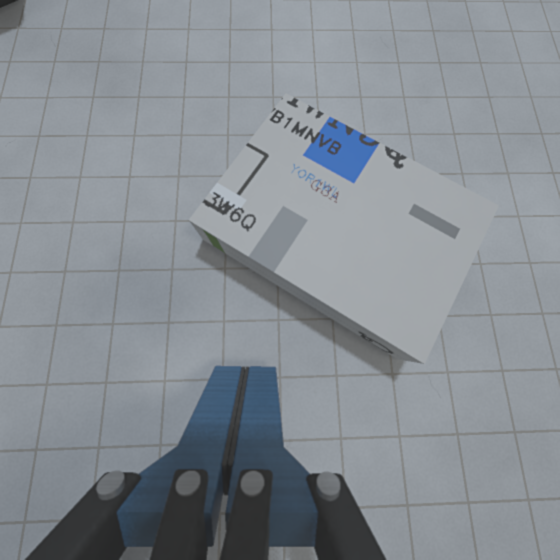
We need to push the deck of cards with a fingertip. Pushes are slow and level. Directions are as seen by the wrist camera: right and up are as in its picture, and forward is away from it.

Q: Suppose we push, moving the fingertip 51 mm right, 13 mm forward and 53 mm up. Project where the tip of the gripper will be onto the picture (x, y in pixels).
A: (373, 236)

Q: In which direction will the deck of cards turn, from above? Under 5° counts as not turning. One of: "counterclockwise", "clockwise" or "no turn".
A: counterclockwise
